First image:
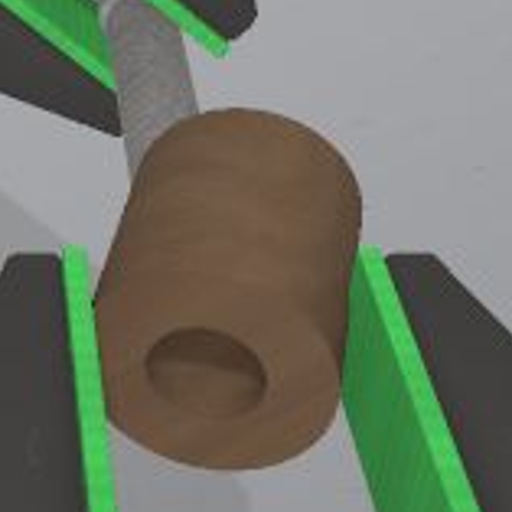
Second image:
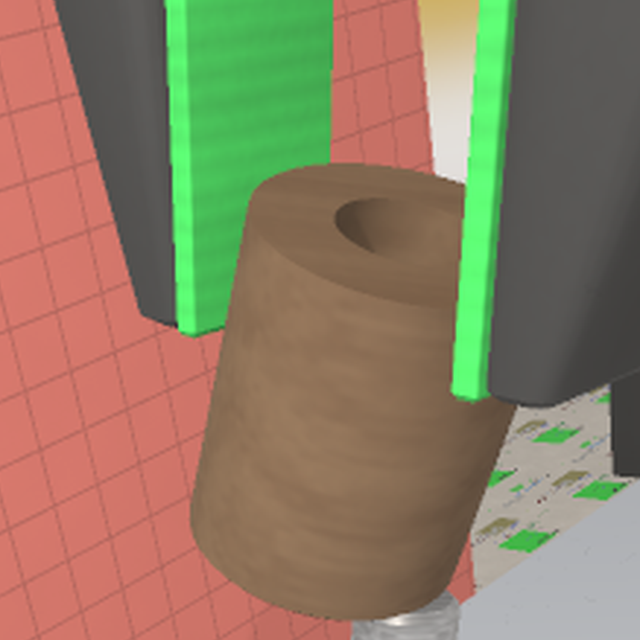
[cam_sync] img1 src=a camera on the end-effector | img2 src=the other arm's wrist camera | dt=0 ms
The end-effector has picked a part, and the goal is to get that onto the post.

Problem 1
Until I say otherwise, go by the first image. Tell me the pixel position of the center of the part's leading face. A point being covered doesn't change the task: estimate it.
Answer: (246, 201)
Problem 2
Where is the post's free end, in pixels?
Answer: (176, 203)
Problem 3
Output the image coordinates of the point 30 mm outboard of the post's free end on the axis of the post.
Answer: (231, 488)
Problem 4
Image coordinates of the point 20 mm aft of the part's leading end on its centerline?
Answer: (208, 362)
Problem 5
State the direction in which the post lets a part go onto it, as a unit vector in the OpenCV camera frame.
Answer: [0.03, -0.60, 0.80]
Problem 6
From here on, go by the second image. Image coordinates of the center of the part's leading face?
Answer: (321, 536)
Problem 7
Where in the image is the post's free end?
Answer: (407, 596)
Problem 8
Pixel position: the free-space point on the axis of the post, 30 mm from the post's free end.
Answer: (452, 109)
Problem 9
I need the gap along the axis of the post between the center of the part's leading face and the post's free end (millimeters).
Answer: 4 mm
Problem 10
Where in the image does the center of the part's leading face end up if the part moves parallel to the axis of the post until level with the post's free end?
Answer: (318, 590)
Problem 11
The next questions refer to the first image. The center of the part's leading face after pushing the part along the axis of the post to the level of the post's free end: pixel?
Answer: (238, 170)
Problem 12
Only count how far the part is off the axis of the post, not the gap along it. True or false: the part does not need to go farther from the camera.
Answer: False
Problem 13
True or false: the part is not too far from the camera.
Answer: True
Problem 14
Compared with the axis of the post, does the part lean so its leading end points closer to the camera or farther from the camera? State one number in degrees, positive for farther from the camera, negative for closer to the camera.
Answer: 9
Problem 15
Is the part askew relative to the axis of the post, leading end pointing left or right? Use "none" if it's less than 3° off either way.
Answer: right
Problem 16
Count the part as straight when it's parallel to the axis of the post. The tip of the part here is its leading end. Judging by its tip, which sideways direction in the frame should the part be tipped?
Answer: Left
